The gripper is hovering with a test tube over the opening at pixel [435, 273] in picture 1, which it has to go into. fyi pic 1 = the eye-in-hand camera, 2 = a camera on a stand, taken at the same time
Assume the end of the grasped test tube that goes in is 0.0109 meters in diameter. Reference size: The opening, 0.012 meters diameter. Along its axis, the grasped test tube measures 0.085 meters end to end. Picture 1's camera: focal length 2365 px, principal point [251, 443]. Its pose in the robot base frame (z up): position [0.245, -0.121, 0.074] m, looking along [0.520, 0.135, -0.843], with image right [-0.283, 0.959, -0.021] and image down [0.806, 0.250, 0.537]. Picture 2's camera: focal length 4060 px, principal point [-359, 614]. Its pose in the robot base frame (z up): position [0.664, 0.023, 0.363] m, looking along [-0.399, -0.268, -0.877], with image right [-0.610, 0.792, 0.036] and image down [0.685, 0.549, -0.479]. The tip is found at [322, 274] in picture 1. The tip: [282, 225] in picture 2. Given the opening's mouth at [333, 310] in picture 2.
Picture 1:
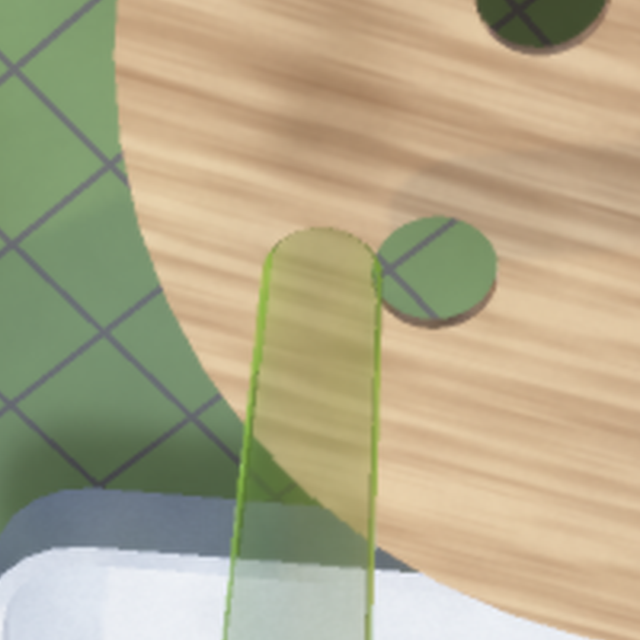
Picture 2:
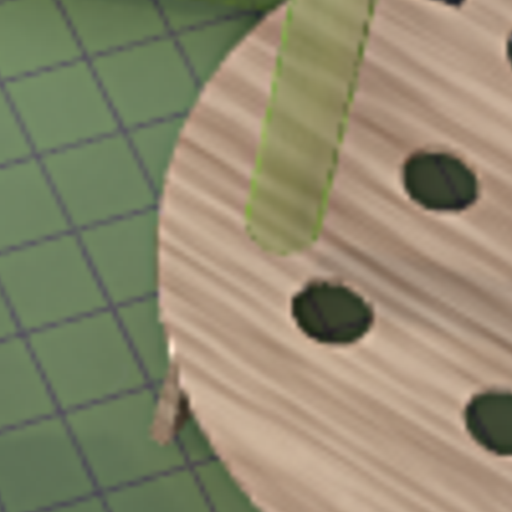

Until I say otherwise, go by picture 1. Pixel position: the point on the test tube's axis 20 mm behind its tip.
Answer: [313, 401]
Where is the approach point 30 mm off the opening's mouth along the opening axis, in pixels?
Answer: [451, 445]
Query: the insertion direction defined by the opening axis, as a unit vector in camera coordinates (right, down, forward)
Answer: [0.02, -0.54, 0.84]
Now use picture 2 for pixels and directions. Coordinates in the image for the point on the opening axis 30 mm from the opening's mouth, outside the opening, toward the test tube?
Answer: [373, 190]
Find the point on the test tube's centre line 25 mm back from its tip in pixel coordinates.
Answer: [304, 128]
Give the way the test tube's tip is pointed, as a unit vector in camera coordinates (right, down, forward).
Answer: [0.02, 0.44, 0.90]
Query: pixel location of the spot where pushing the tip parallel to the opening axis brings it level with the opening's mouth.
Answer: [271, 260]
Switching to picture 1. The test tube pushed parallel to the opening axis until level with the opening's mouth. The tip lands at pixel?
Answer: [322, 227]
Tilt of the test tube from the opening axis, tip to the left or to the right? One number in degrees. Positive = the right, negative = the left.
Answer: 3
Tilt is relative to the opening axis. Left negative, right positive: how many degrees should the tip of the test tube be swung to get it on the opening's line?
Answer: -3°
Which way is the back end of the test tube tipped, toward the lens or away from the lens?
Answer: Away from the lens
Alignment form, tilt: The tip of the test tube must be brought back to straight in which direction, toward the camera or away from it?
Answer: The tip must be brought back 3° away from the camera.
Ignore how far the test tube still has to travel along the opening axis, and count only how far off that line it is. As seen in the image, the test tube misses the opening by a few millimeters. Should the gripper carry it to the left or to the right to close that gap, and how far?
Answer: To the right, 10 mm
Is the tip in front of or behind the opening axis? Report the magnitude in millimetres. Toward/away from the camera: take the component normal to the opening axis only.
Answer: 6 mm in front
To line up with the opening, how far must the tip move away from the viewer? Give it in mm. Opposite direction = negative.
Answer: 6
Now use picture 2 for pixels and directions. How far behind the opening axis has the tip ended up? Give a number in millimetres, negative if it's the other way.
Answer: 5
